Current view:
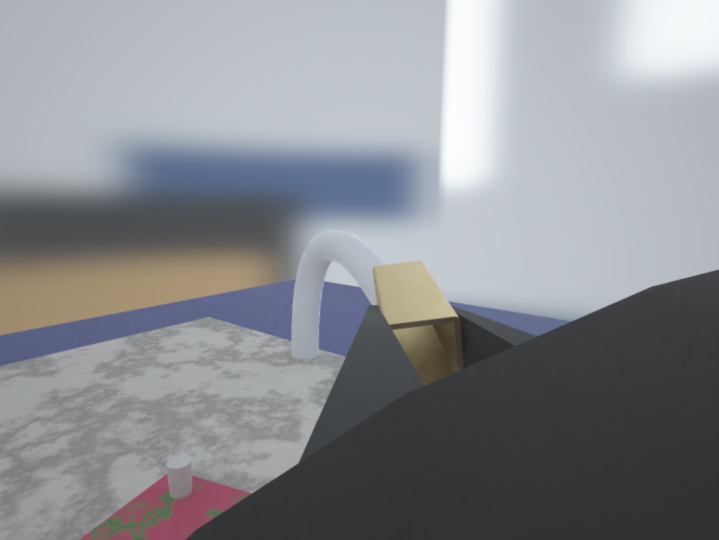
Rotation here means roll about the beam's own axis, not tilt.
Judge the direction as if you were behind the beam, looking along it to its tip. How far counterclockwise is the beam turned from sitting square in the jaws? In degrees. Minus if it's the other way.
+8
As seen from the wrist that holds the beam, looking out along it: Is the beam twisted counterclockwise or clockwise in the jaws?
counterclockwise
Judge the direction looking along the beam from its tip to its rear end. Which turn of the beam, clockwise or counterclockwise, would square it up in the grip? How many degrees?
8° counterclockwise
